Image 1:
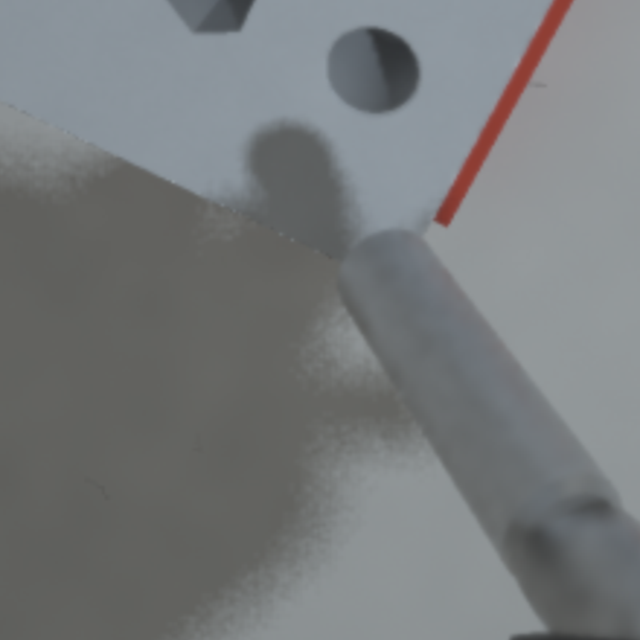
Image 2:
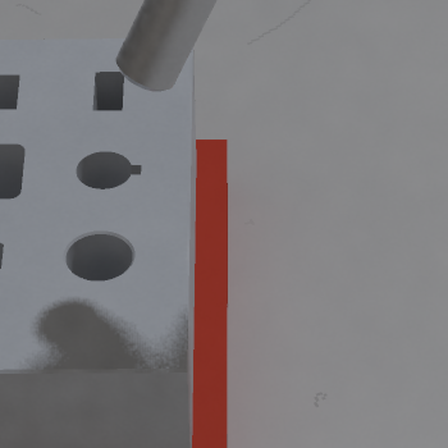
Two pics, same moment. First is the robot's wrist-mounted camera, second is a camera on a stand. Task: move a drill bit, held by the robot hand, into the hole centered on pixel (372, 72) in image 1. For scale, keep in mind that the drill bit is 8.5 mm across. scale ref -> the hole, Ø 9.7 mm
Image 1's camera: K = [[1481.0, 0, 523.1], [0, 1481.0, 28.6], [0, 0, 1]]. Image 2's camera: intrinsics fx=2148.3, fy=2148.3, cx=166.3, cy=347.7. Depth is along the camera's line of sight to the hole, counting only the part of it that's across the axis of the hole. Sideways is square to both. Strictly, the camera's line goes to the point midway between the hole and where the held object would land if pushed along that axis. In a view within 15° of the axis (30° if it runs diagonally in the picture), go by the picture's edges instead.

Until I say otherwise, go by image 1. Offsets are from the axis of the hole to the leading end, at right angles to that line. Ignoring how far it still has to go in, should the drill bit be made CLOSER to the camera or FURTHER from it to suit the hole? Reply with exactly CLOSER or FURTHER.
CLOSER

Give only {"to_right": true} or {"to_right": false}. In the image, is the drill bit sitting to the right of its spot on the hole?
{"to_right": true}

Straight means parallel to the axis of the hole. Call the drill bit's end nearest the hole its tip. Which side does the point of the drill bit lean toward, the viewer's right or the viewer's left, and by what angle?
The viewer's left, 27°

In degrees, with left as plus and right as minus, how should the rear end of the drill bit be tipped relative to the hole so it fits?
+27°
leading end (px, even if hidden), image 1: [382, 269]
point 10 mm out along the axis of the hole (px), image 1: [354, 112]
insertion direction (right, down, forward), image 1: [0.08, -0.37, 0.93]
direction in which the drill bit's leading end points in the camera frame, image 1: [-0.41, -0.34, 0.84]
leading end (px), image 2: [142, 76]
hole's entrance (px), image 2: [99, 255]
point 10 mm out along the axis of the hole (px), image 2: [95, 205]
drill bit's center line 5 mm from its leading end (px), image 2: [157, 45]
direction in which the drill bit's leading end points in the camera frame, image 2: [-0.41, 0.75, 0.51]
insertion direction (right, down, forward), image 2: [0.03, 0.68, 0.73]
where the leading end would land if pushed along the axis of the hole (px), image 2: [151, 255]
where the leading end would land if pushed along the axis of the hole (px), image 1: [436, 104]

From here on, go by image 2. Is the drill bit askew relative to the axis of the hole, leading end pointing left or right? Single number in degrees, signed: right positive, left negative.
-27

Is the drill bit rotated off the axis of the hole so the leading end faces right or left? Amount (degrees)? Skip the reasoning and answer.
27 degrees left
